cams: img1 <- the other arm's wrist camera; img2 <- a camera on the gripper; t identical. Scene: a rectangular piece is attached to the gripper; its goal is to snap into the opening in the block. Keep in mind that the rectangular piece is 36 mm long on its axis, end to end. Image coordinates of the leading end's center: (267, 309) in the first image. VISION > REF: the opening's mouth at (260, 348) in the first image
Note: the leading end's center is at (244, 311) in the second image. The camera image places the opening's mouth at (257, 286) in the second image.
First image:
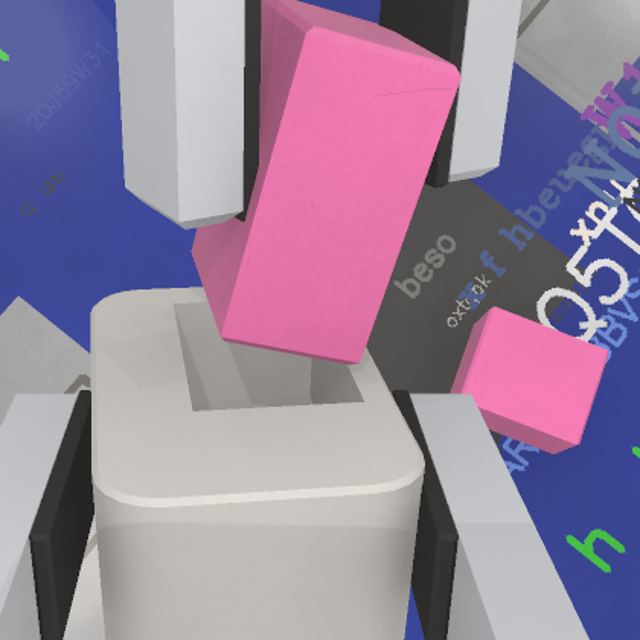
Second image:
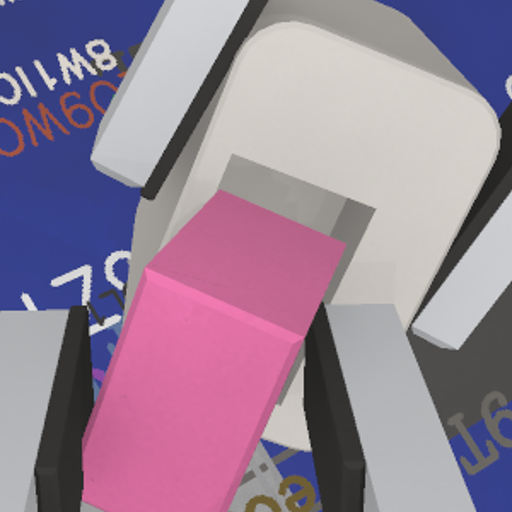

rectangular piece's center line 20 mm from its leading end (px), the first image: (312, 161)
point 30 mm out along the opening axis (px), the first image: (264, 116)
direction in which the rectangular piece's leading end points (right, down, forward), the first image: [-0.26, 0.85, 0.46]
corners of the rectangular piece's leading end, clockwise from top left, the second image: (224, 195), (339, 245), (262, 419), (156, 372)
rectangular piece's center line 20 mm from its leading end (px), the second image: (209, 366)
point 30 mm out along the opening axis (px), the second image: (272, 389)
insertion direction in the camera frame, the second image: [-0.01, -0.45, 0.89]
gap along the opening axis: 5 mm
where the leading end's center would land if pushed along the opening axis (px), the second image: (242, 298)
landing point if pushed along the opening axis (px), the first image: (266, 340)

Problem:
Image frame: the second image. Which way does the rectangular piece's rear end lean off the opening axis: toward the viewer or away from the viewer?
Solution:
toward

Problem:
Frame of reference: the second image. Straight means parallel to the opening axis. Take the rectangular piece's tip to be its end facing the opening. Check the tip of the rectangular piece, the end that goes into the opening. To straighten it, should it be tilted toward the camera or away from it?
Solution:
Toward the camera

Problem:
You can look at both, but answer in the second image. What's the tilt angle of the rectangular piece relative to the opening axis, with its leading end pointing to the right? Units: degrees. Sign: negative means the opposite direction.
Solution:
13.7

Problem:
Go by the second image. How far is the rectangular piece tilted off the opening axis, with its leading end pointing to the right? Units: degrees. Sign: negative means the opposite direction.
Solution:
13.7

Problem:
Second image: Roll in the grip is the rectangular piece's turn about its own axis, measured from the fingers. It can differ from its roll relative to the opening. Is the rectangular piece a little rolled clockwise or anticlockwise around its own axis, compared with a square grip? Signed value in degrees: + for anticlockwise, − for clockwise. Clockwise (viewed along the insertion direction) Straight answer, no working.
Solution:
-21.3

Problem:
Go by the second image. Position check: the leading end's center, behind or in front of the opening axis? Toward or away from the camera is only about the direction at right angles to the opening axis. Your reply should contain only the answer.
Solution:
behind

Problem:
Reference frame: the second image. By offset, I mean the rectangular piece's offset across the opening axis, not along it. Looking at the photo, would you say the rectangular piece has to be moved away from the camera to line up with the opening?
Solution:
No

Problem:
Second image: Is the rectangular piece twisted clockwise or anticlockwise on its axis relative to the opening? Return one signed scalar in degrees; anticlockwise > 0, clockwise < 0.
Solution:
1.8

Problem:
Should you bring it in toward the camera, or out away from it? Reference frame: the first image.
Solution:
In toward the camera

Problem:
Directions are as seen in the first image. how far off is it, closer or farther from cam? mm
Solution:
farther, 3 mm
